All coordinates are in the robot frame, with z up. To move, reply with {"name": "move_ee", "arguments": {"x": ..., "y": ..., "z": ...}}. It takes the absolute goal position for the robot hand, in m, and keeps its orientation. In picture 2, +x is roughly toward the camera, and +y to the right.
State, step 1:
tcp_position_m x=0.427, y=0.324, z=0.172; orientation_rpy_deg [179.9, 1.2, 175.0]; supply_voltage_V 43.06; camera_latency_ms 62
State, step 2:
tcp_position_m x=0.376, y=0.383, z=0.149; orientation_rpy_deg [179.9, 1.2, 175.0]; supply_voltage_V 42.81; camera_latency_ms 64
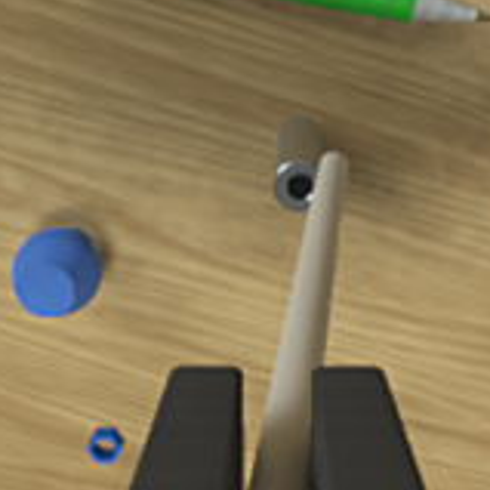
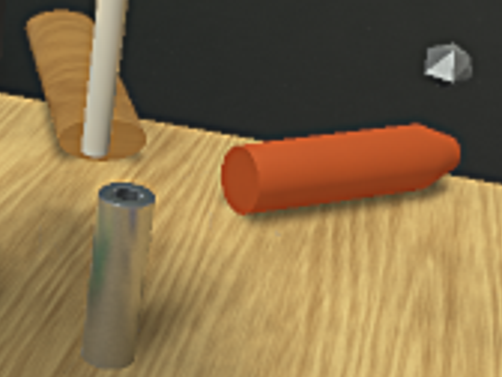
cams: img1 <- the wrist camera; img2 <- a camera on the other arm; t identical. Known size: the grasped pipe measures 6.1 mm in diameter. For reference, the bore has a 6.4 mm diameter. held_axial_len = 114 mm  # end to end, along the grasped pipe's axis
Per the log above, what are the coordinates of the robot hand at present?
x=0.376, y=0.383, z=0.149

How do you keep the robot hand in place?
{"name": "move_ee", "arguments": {"x": 0.376, "y": 0.383, "z": 0.149}}
